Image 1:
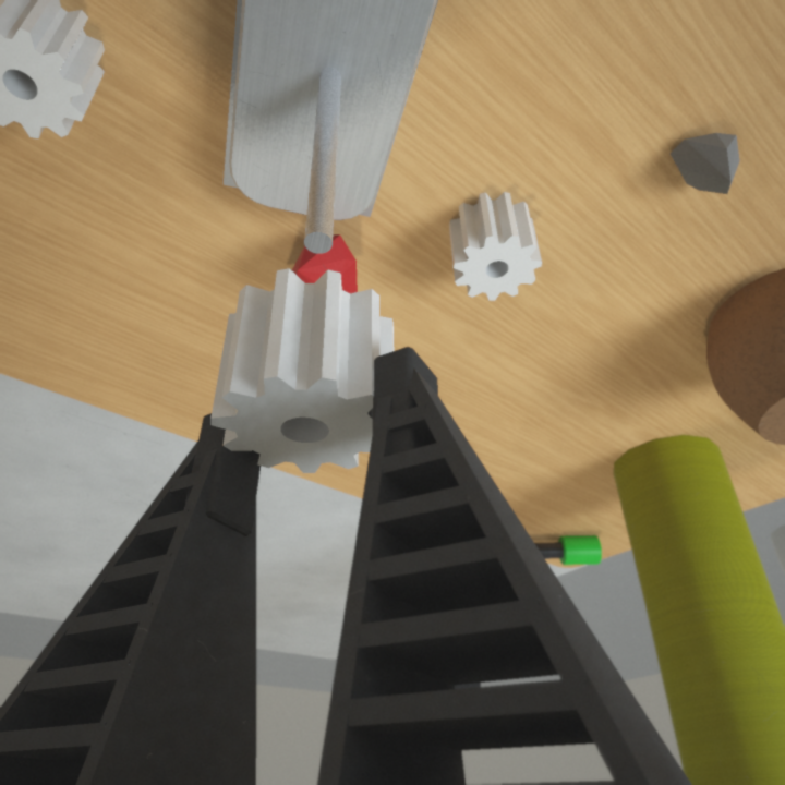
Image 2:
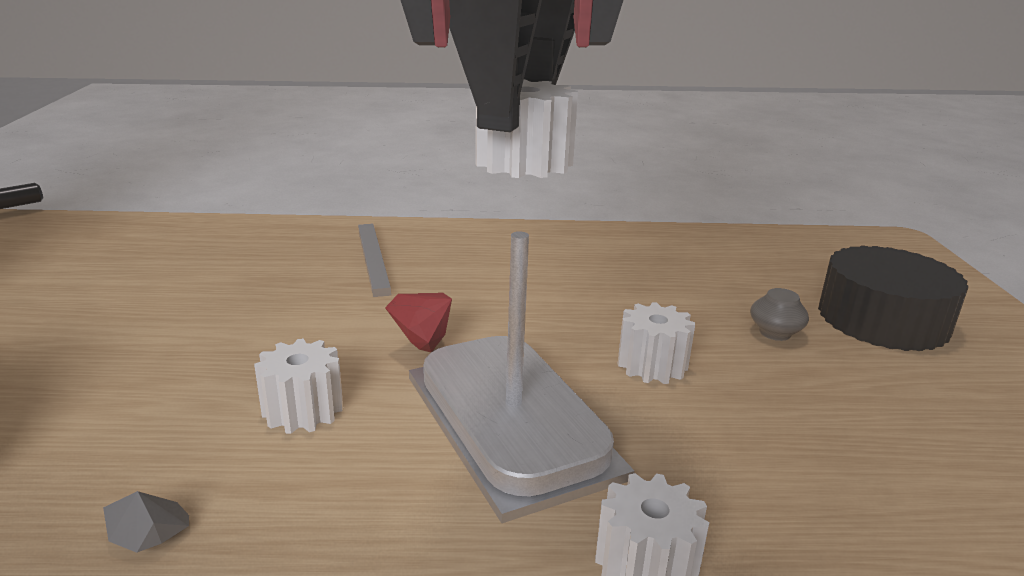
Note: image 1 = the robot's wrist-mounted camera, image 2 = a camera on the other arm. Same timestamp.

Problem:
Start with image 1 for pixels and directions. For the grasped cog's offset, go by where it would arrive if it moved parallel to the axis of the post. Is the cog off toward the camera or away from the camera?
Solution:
toward the camera
